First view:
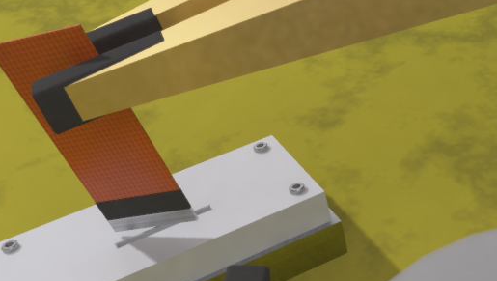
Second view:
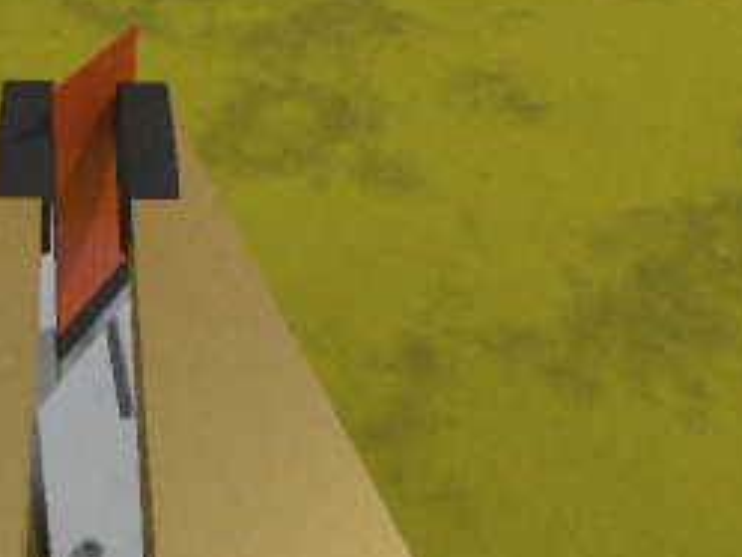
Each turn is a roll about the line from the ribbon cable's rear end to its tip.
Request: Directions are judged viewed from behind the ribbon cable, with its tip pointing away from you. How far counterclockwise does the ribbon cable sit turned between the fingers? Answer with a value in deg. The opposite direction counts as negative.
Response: -31.6

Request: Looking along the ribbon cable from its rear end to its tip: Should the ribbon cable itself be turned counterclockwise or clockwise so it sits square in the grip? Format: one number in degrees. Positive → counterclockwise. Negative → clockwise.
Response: 31.6

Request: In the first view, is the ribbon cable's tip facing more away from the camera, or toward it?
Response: away
